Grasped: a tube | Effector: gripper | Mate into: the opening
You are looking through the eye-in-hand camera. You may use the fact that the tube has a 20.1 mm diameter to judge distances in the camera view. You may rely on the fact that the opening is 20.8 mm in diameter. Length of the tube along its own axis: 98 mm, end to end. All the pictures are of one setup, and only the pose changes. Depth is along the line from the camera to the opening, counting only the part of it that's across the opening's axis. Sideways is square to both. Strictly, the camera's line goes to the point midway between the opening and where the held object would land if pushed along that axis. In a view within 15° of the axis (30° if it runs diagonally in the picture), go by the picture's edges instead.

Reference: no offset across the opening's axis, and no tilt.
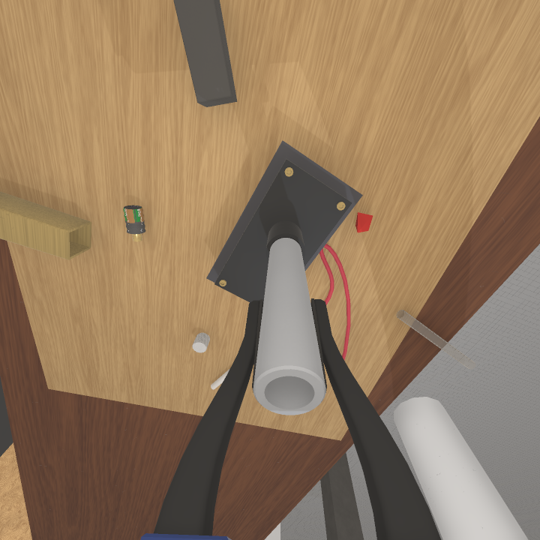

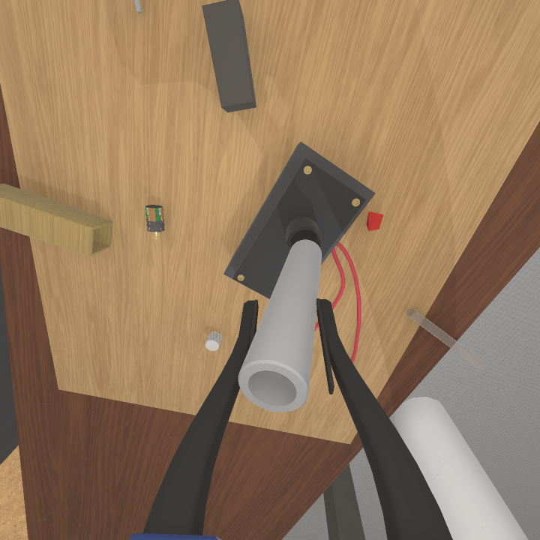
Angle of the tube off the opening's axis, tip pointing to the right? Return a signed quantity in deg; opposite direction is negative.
+10

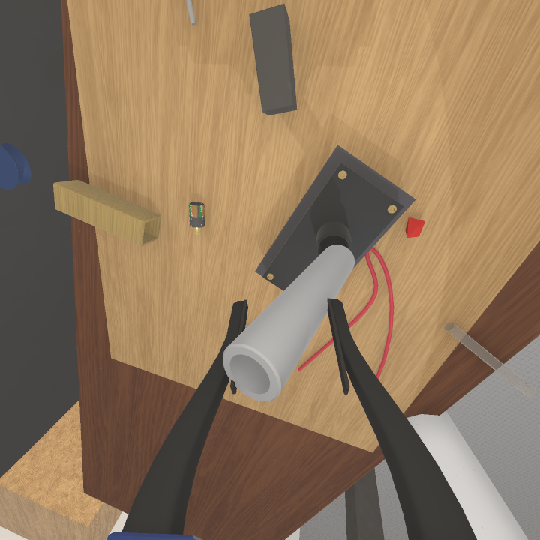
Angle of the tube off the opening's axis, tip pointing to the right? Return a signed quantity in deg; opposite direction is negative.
+16
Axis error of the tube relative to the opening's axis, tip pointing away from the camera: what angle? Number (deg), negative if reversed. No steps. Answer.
+4

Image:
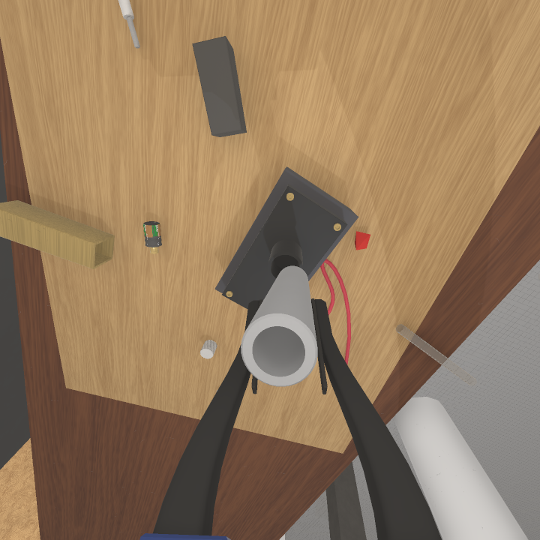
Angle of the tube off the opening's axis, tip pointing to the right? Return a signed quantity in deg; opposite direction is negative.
+2
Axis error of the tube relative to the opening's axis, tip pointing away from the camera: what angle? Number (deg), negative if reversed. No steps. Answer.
+17

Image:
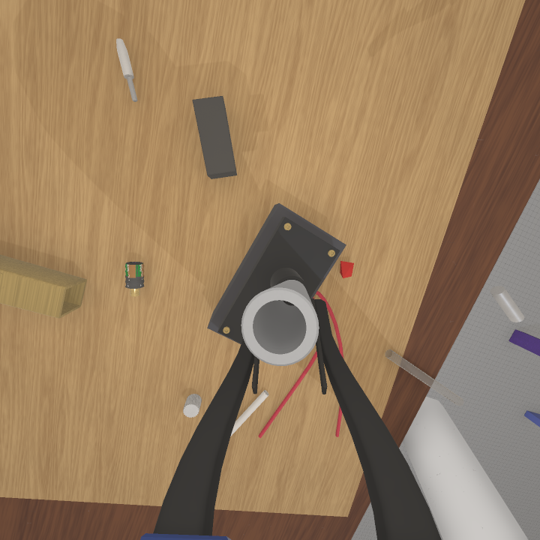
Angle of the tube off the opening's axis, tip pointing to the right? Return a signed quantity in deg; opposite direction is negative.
+4
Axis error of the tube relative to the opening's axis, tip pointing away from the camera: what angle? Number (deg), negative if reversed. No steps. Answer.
+18

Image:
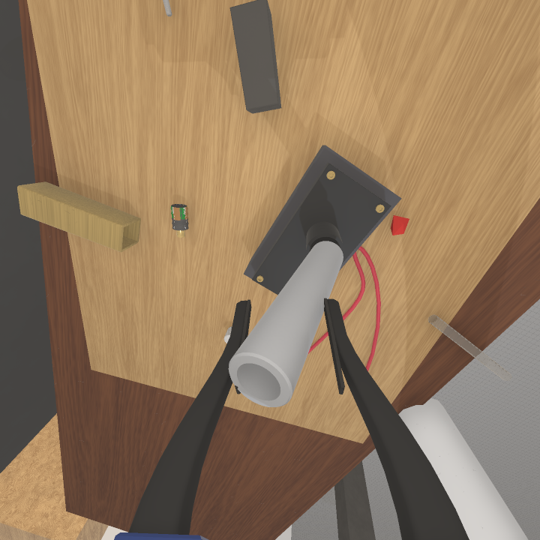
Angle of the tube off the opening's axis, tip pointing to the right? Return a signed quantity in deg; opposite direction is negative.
+14
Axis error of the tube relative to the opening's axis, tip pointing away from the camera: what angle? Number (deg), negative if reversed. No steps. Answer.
+4
